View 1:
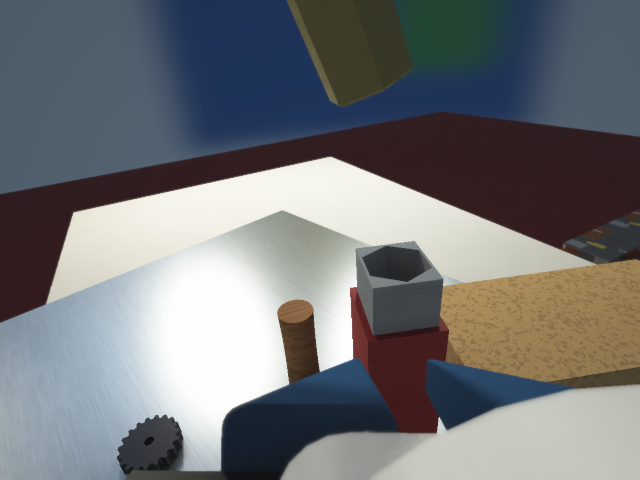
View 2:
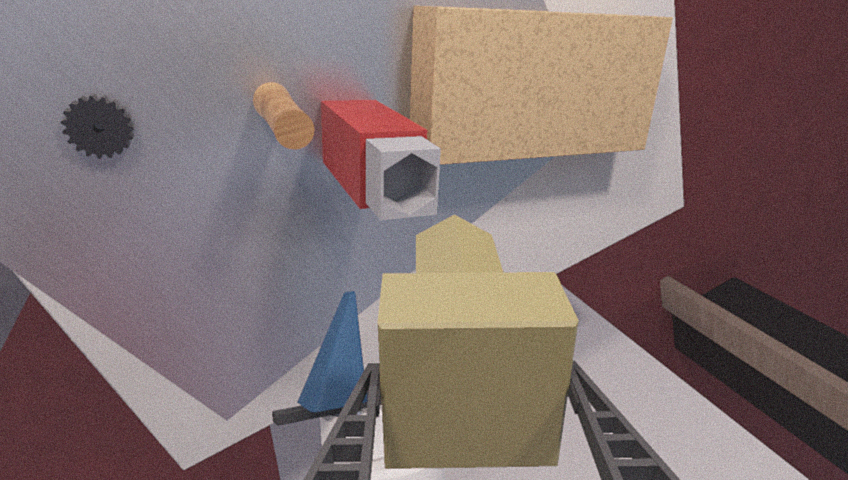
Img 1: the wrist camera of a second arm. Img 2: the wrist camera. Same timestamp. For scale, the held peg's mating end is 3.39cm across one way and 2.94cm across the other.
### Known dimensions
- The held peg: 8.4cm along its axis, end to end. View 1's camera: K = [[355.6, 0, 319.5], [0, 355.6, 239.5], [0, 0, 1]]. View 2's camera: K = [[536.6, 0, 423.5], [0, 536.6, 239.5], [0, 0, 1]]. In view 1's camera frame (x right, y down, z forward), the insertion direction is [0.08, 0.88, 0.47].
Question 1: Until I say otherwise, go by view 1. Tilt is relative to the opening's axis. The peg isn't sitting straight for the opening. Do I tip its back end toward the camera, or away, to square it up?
Away
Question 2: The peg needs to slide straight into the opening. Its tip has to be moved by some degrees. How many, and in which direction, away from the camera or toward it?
7 degrees, toward the camera.
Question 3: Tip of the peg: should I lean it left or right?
Left.
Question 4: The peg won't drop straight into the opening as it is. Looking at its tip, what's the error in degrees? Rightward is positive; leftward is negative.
+20°
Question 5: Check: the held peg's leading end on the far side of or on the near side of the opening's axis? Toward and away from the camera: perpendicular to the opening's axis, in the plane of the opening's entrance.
near side
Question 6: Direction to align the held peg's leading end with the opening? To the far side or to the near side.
far side
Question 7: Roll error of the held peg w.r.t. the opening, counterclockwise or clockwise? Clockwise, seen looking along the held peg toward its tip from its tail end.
counterclockwise
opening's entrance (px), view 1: [395, 262]
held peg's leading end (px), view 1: [370, 87]
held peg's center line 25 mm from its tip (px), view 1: [344, 17]
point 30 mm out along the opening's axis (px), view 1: [397, 205]
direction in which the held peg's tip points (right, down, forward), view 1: [0.43, 0.77, 0.48]
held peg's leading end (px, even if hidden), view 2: [453, 253]
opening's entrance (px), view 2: [410, 184]
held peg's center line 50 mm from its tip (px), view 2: [463, 325]
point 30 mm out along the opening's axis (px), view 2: [432, 203]
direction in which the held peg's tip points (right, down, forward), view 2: [-0.02, -0.43, 0.90]
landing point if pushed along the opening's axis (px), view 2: [388, 189]
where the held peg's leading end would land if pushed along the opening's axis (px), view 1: [372, 267]
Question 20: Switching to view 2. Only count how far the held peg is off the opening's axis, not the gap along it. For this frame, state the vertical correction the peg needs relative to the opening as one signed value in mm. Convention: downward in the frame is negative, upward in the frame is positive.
+0.9 mm
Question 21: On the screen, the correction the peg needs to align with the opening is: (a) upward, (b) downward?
(a) upward
